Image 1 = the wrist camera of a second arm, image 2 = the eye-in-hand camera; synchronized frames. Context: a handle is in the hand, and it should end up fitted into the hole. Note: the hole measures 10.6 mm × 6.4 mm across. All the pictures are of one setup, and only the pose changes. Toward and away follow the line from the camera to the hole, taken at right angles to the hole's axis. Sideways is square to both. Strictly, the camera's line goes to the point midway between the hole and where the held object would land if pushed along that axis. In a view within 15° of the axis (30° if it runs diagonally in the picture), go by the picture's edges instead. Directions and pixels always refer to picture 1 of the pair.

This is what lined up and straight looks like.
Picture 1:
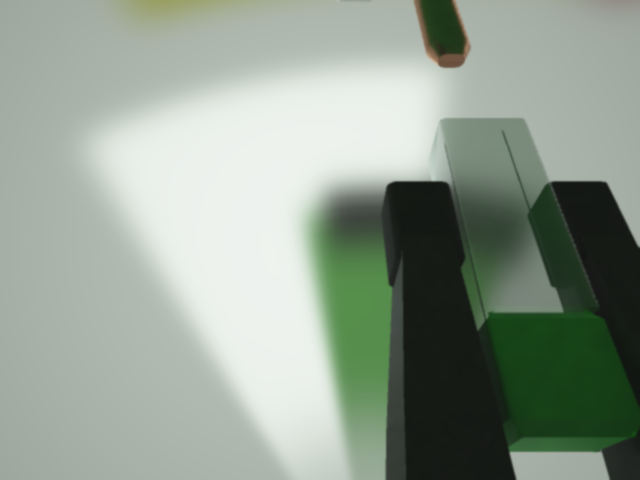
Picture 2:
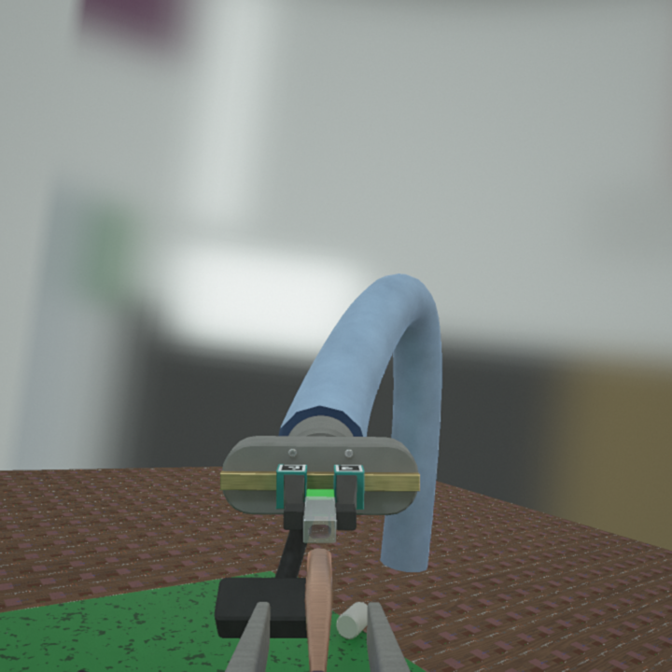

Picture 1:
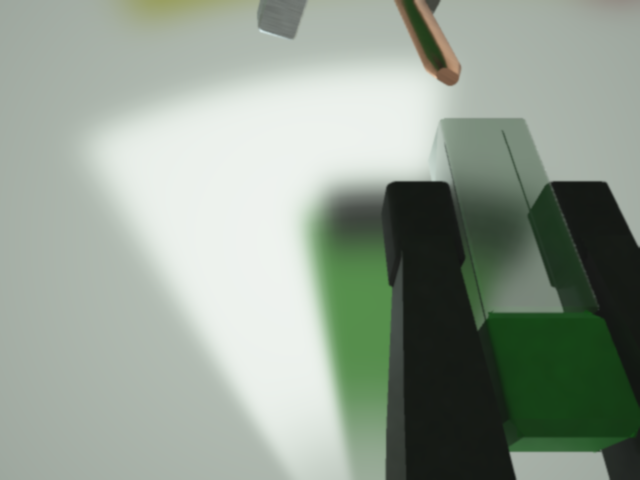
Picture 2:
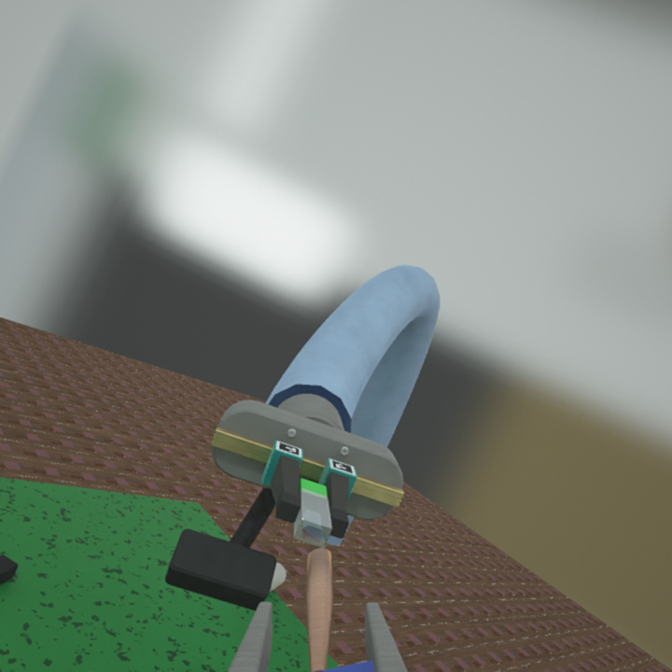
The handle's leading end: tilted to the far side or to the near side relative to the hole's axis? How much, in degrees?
Near side, 2°
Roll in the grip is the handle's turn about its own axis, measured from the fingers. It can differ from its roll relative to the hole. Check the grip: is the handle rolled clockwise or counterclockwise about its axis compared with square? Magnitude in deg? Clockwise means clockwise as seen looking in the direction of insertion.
Counterclockwise, 12°
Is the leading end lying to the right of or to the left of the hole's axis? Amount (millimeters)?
Left, 2 mm

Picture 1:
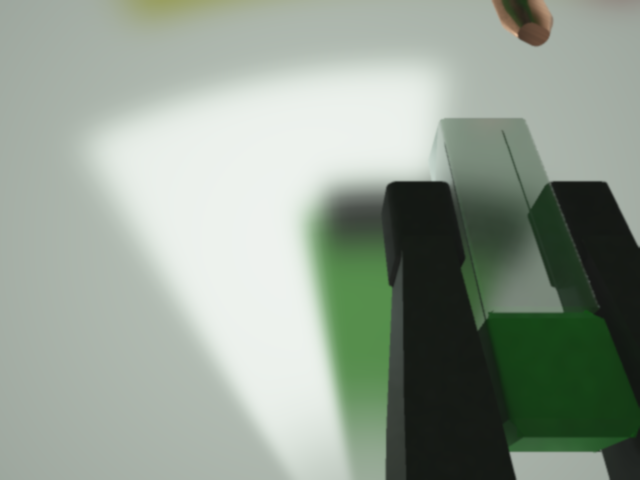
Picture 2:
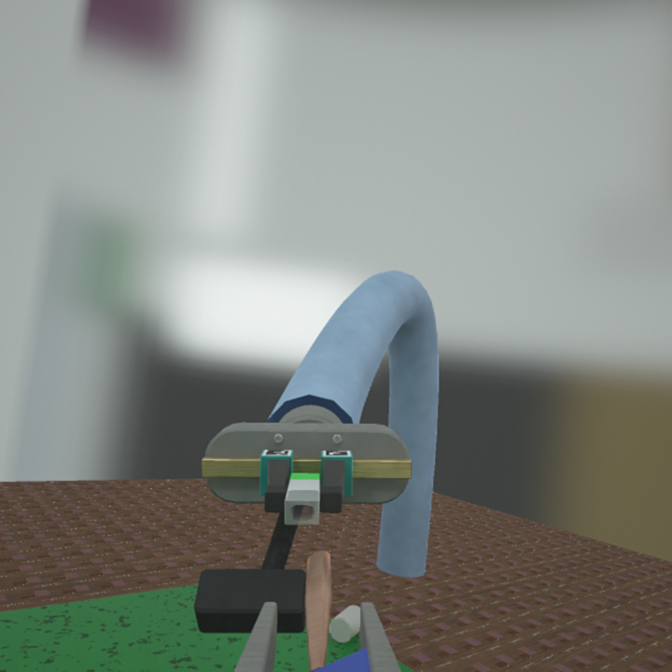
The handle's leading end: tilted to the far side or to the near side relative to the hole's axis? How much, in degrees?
0°
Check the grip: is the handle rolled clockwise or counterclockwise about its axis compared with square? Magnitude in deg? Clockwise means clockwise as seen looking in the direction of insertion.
Counterclockwise, 24°
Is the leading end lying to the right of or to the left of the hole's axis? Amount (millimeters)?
Right, 14 mm

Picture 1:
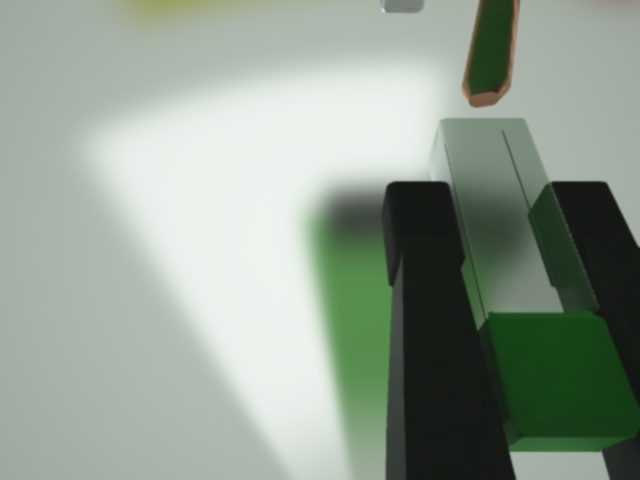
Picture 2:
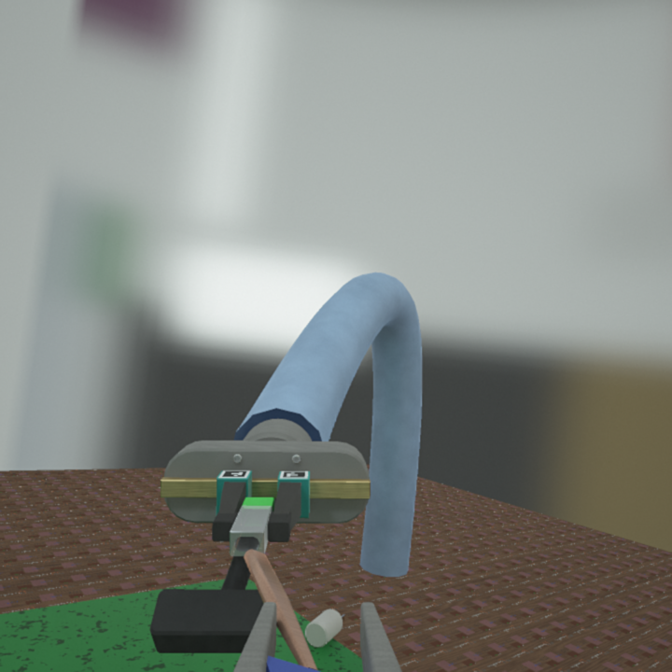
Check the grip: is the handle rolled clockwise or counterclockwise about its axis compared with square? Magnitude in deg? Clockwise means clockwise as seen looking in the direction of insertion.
Clockwise, 25°
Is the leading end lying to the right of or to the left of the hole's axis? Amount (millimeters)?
Right, 4 mm

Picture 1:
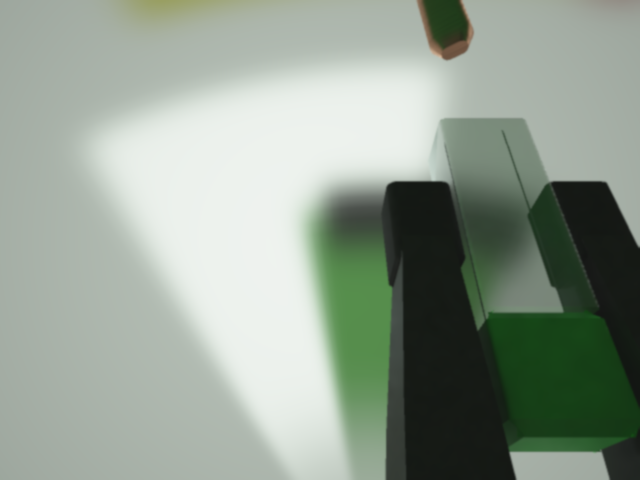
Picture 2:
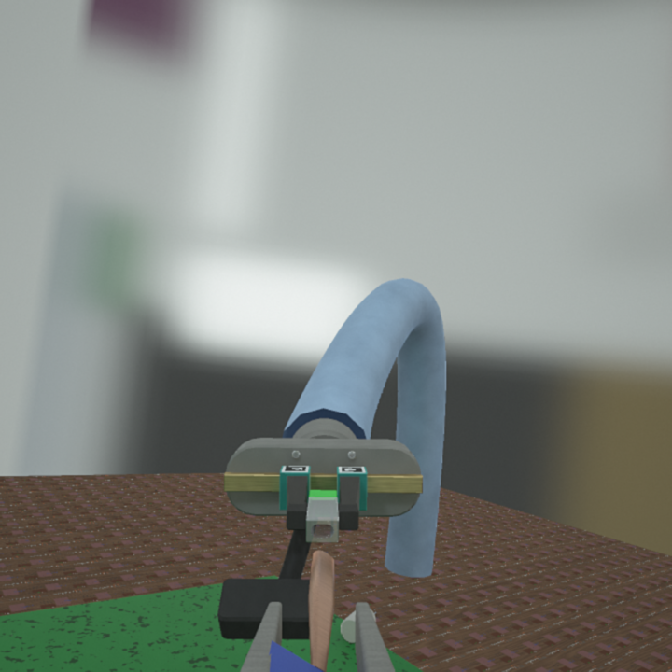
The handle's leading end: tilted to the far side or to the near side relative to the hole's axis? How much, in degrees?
0°
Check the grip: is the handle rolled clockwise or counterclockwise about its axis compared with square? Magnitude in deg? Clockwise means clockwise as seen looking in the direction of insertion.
Clockwise, 30°
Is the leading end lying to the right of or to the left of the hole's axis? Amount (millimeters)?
Right, 1 mm
